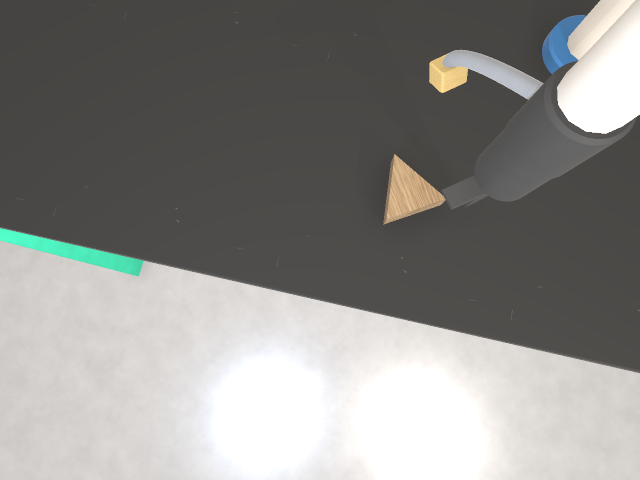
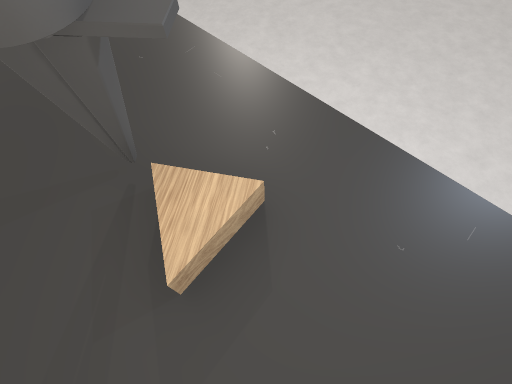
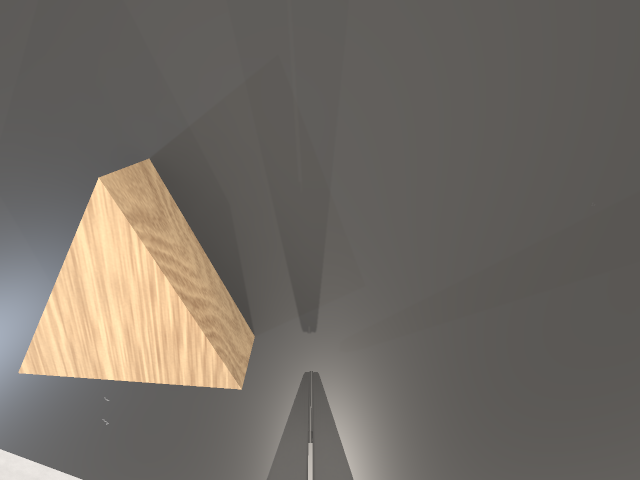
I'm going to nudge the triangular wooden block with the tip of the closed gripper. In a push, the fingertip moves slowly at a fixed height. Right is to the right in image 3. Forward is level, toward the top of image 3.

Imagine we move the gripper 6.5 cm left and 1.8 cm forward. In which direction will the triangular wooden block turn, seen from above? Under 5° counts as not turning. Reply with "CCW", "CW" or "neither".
neither

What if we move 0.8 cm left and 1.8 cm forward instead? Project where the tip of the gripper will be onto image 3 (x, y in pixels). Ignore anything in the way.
(290, 341)

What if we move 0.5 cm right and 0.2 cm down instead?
(322, 371)
